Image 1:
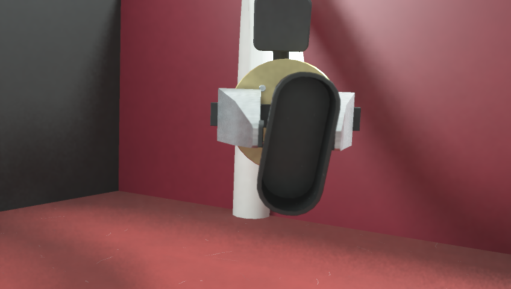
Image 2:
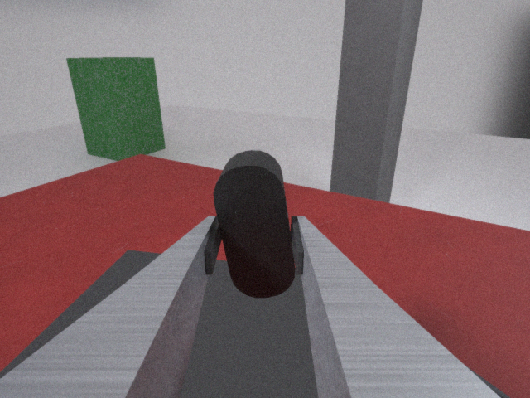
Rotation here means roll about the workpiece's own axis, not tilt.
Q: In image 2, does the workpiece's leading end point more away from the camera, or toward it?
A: Away

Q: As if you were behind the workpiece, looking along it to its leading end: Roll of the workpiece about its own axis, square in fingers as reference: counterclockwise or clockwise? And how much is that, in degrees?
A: Counterclockwise, 9°

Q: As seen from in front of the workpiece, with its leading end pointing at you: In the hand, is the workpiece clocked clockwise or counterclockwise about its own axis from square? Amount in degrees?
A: Clockwise, 9°

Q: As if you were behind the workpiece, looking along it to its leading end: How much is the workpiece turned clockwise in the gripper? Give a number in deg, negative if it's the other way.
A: -9

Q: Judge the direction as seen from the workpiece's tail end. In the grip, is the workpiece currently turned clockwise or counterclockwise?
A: Counterclockwise
